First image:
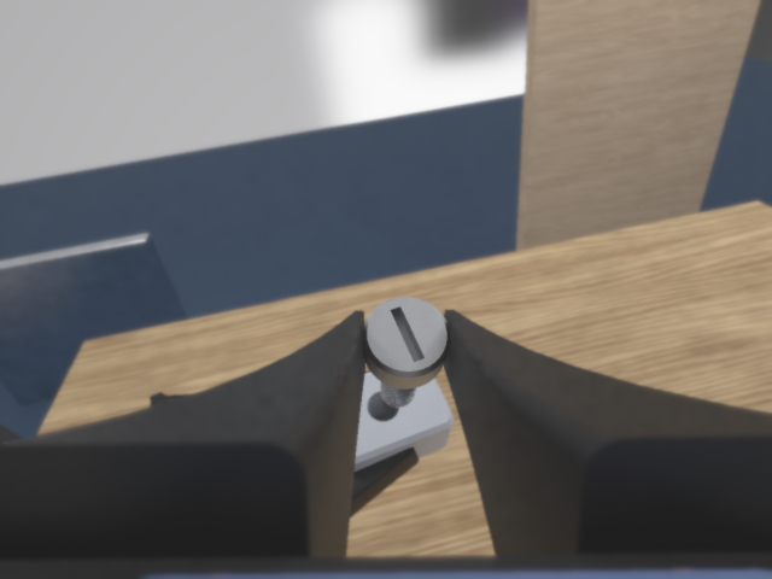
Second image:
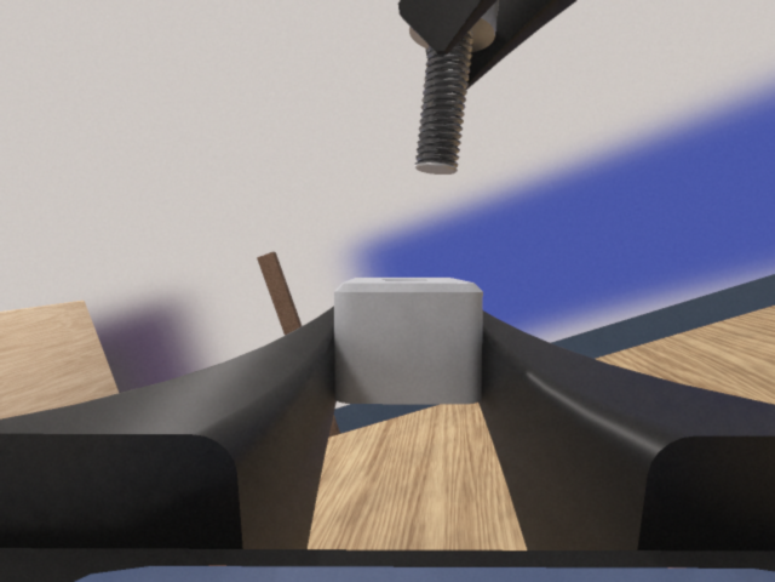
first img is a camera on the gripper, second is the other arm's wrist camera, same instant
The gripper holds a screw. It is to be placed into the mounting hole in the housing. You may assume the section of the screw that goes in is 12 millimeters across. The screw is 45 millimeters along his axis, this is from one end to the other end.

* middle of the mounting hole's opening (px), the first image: (383, 405)
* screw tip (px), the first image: (397, 390)
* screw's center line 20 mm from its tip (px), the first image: (401, 369)
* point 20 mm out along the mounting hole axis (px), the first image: (382, 384)
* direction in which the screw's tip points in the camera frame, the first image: [-0.03, 0.51, 0.86]
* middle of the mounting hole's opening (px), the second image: (405, 280)
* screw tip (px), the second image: (435, 170)
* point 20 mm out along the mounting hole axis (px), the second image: (405, 204)
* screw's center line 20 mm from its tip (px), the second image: (444, 95)
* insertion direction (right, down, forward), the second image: [0.00, 1.00, 0.06]
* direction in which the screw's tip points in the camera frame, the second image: [-0.11, 0.99, 0.05]
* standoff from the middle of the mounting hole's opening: 29.5 mm
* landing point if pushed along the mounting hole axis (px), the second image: (435, 279)
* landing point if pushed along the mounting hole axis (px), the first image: (397, 422)

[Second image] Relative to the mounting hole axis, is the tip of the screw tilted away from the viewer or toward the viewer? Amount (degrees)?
1° toward

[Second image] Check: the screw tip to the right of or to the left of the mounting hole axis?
right

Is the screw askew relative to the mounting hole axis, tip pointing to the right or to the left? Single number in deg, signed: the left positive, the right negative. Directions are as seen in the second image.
6

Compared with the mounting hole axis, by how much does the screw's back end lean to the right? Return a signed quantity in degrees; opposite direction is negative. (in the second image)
6

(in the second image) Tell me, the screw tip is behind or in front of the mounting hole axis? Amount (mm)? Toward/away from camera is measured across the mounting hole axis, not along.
3.1 mm behind

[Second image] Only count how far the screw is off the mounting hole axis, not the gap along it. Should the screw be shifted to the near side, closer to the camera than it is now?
Yes

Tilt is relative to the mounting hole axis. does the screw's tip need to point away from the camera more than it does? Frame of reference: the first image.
no

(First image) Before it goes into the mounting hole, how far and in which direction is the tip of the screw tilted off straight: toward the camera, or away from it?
6° away from the camera

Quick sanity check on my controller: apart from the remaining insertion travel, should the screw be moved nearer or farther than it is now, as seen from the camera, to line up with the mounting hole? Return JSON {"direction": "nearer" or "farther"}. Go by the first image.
{"direction": "farther"}
